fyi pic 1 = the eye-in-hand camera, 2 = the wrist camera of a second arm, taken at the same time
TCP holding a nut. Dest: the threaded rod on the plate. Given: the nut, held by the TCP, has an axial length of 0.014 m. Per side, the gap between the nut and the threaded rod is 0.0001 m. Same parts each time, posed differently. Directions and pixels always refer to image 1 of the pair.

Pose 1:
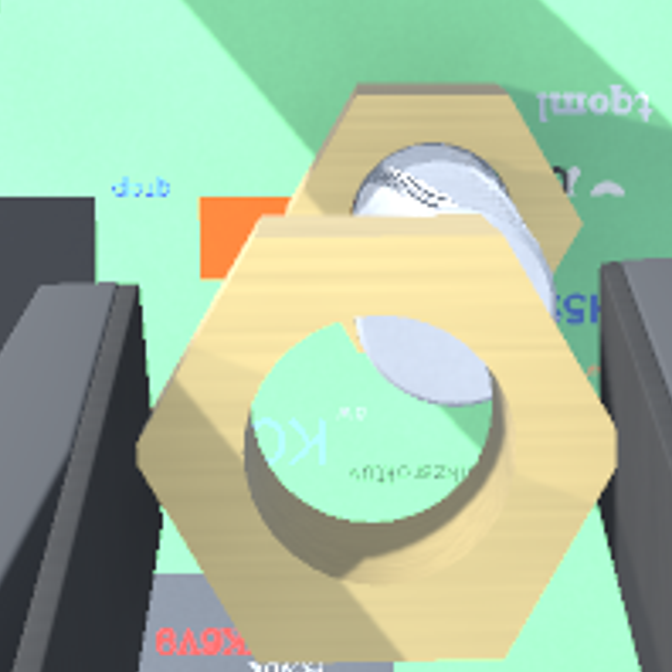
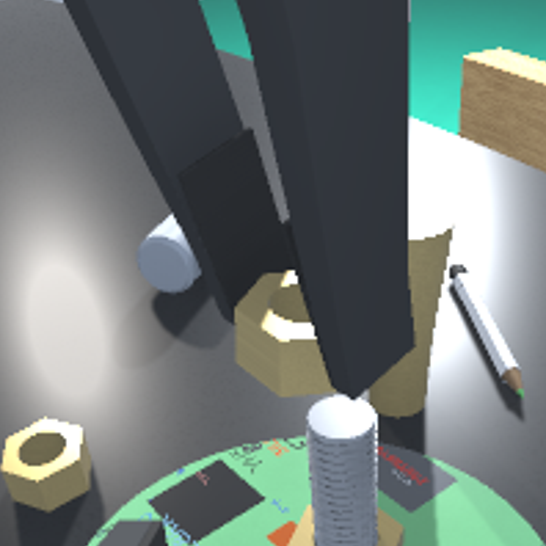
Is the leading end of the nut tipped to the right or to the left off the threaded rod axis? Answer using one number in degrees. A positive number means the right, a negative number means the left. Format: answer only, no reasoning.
-1

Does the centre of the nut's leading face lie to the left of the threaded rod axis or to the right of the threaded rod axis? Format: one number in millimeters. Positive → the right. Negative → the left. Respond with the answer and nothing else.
-6

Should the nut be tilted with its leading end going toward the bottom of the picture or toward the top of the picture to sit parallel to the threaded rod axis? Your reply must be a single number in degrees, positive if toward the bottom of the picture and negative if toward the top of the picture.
-4

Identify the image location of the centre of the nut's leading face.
(372, 403)

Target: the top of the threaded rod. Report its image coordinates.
(456, 309)

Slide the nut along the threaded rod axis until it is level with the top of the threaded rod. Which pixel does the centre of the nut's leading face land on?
(370, 354)

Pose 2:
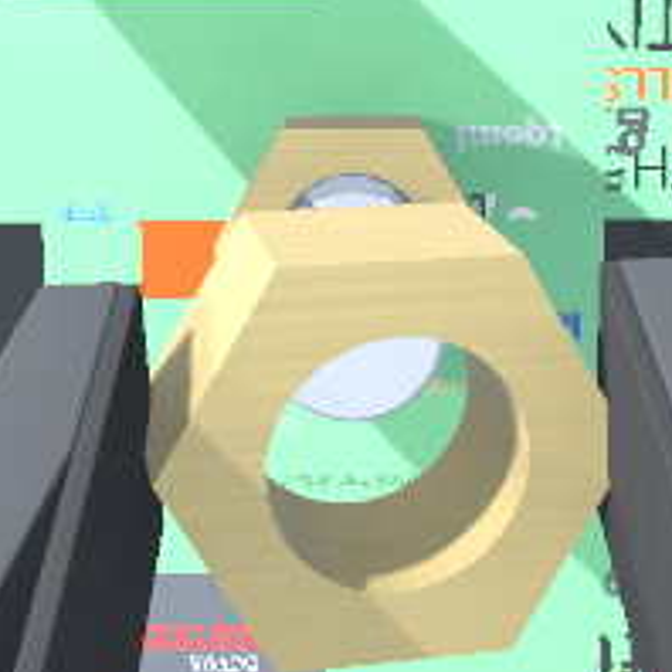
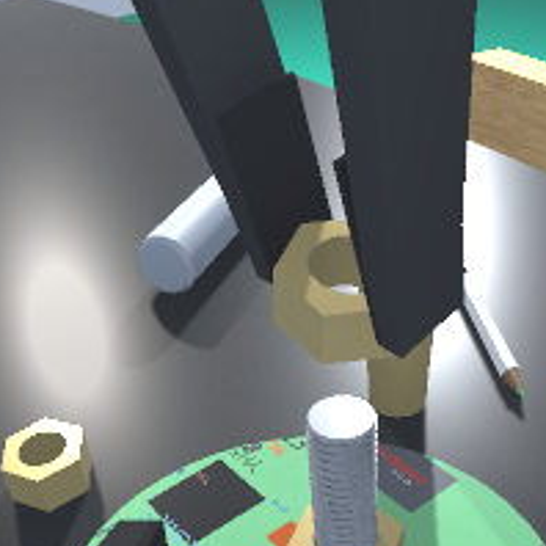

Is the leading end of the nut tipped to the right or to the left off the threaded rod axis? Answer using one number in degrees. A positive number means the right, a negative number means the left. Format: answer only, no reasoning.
-12

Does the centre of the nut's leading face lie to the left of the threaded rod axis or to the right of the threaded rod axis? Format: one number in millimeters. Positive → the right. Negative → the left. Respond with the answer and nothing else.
0

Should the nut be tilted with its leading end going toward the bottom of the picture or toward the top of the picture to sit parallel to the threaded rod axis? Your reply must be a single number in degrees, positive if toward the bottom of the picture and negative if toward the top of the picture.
5

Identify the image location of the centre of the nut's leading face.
(352, 389)

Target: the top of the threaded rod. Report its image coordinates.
(352, 333)

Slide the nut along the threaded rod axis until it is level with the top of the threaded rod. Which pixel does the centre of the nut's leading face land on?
(352, 308)

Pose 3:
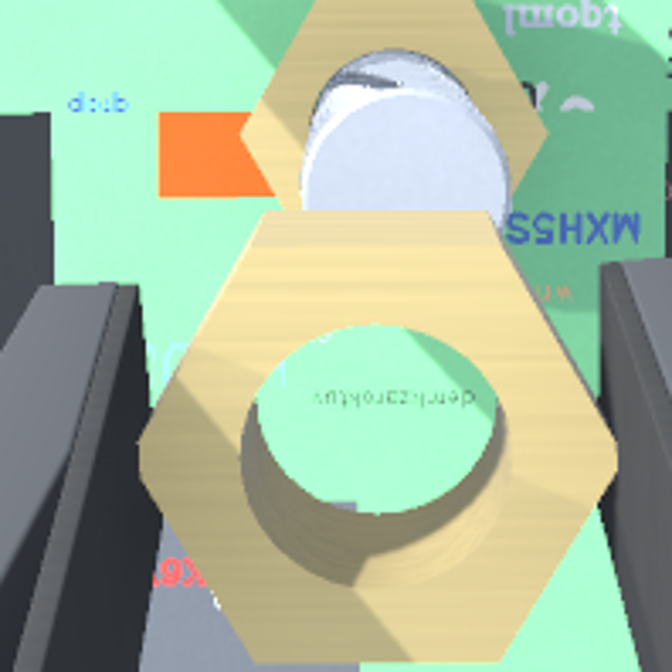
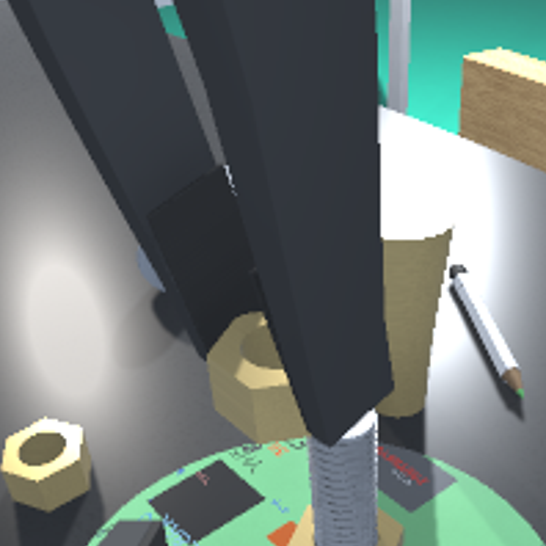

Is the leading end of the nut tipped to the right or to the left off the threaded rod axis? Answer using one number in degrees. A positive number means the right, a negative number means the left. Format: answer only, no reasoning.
1

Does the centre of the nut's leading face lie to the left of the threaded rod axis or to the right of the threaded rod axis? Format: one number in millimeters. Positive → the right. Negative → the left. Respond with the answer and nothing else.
-2

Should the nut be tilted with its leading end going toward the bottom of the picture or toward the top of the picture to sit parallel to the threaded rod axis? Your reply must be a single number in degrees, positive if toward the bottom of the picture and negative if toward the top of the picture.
0

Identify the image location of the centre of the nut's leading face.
(376, 397)

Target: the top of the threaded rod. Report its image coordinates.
(406, 194)

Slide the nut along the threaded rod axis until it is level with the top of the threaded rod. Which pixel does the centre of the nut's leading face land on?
(375, 360)

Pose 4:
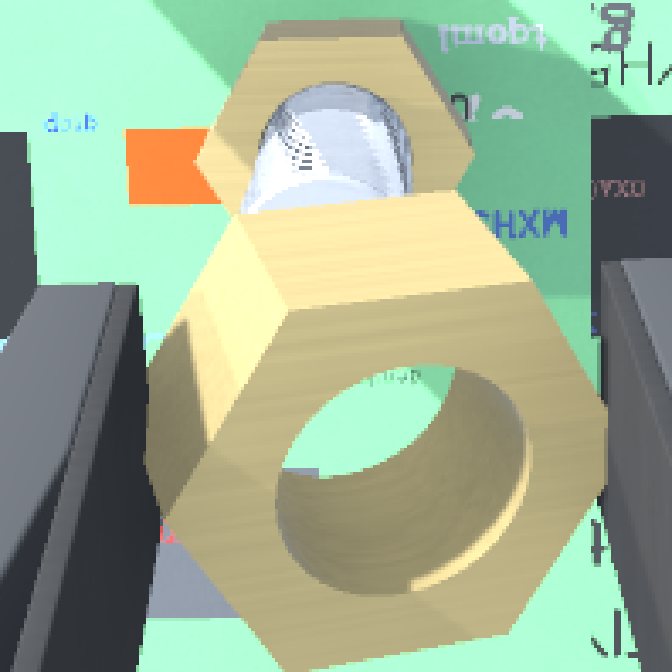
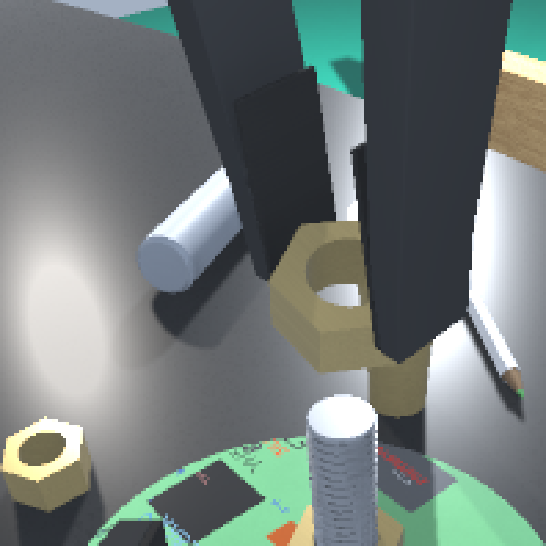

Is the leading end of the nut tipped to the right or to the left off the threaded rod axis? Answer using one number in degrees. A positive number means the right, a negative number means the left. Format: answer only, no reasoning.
-18

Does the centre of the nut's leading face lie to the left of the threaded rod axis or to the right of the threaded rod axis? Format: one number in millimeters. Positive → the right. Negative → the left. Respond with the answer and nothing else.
2

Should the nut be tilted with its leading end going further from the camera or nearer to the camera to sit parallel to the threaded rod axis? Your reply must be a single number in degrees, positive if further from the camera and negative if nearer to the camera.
9

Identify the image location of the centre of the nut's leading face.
(342, 372)

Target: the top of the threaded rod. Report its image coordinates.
(323, 264)

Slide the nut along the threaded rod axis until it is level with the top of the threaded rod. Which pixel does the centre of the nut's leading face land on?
(348, 259)

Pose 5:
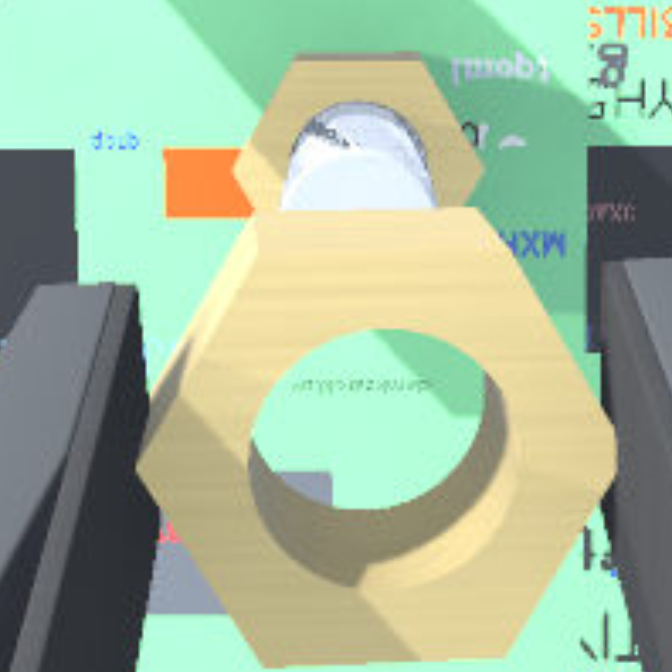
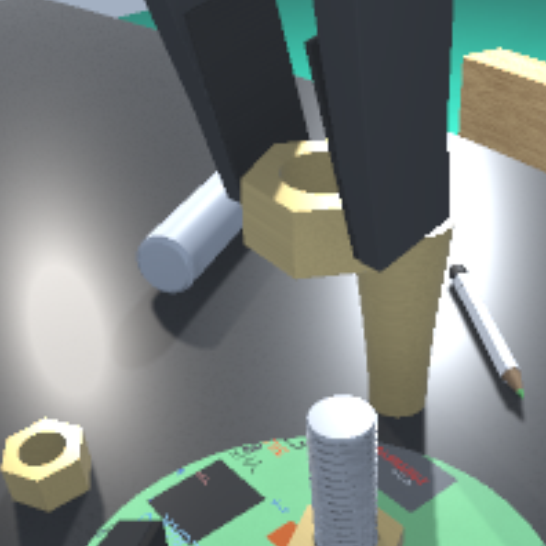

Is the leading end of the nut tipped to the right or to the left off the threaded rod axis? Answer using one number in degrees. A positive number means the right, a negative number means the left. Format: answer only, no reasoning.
-5

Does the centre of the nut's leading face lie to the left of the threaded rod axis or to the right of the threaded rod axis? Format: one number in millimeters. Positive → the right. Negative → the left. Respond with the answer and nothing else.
0

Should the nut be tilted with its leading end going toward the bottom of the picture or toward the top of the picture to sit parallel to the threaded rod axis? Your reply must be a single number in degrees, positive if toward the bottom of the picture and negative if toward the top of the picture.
1

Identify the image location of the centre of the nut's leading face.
(365, 394)

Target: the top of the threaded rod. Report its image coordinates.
(359, 230)

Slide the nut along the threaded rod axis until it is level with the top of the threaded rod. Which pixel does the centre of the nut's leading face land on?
(362, 262)

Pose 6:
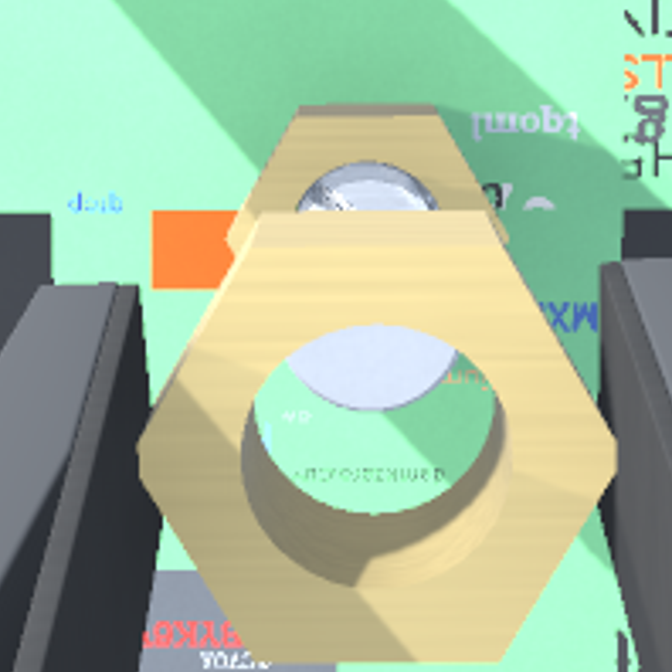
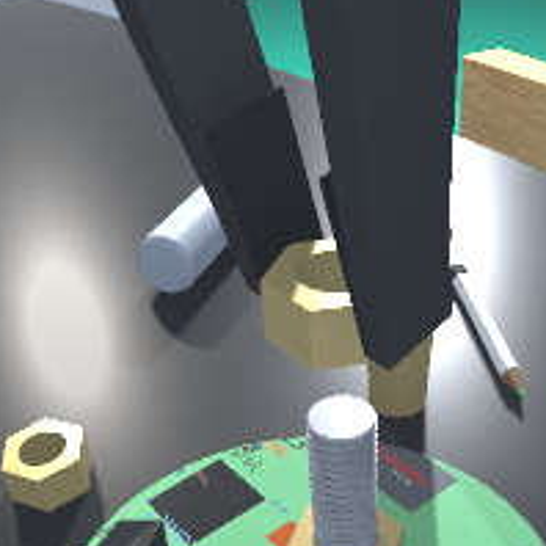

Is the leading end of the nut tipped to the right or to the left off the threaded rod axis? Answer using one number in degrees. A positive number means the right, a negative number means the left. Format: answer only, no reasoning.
0

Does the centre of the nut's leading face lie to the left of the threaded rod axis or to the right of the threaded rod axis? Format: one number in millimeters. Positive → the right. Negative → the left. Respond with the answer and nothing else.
0

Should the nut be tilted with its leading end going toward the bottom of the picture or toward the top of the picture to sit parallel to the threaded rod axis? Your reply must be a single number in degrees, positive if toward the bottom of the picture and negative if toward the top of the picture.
0

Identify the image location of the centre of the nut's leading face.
(374, 397)

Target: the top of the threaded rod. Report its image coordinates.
(371, 322)

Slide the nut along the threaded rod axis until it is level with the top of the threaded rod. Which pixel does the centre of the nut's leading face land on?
(371, 322)
